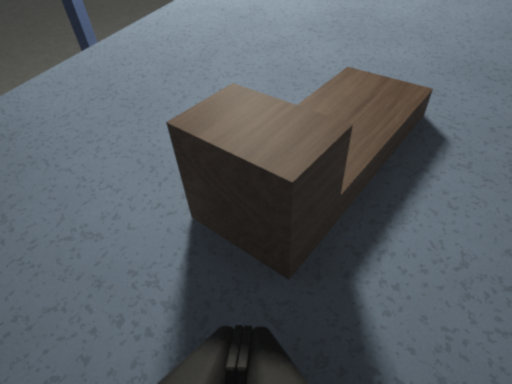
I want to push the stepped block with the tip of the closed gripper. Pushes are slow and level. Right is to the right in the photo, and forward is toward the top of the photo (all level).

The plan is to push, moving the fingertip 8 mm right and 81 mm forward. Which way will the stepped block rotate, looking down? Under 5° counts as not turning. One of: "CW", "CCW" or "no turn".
CW

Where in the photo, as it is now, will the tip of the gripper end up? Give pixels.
(265, 171)
